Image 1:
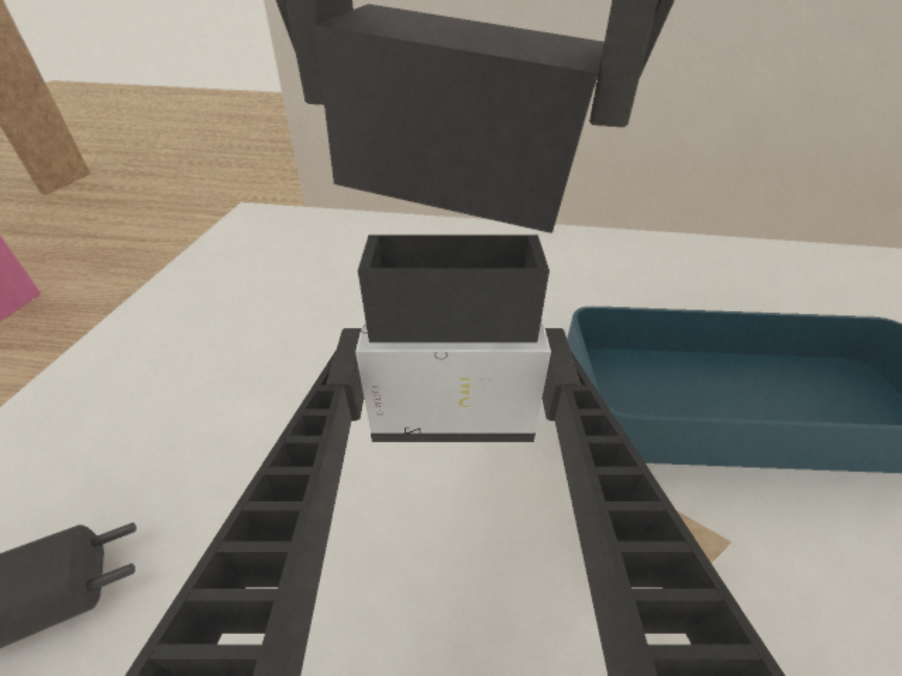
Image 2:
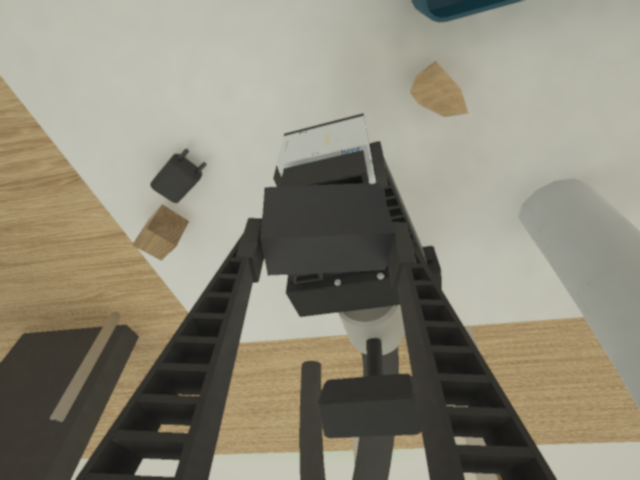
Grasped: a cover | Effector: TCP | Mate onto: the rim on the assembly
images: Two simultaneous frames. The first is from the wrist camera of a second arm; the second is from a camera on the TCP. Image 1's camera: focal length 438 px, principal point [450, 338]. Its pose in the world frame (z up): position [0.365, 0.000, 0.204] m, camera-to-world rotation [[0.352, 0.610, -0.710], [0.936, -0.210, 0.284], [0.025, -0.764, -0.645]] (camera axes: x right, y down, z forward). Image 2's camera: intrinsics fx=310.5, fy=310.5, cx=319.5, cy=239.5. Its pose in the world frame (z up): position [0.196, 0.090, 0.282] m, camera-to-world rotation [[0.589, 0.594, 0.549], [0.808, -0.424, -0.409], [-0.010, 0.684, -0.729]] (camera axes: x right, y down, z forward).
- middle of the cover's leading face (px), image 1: [453, 185]
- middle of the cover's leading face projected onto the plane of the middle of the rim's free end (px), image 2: [322, 187]
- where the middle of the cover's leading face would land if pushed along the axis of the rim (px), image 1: [453, 240]
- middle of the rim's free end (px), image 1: [453, 251]
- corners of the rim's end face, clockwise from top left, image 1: [368, 234], [538, 234], [549, 270], [357, 270]

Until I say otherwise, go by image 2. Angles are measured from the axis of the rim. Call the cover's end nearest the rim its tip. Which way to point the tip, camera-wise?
Away from the camera.

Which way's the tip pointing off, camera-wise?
Toward the camera.
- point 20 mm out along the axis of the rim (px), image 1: [453, 171]

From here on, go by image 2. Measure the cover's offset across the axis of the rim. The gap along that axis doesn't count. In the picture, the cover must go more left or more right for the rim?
More right

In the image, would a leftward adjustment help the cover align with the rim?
No

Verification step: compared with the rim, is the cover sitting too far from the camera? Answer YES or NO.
NO

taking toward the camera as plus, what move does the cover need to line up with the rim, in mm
-5.7 mm
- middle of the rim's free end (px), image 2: [325, 196]
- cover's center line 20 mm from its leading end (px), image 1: [461, 95]

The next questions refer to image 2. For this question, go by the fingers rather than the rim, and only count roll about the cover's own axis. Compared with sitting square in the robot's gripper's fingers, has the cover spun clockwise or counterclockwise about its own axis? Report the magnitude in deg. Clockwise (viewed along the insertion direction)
0.2° clockwise
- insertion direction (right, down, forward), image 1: [0.00, 0.76, 0.65]
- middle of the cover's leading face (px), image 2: [322, 204]

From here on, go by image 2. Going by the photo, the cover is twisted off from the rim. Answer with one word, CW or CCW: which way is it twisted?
CW

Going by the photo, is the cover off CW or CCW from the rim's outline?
It's off 16.2° CW.
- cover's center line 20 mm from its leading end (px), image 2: [325, 235]
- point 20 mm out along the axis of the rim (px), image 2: [325, 221]

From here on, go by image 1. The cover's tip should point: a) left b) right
b

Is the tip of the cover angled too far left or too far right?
Too far left
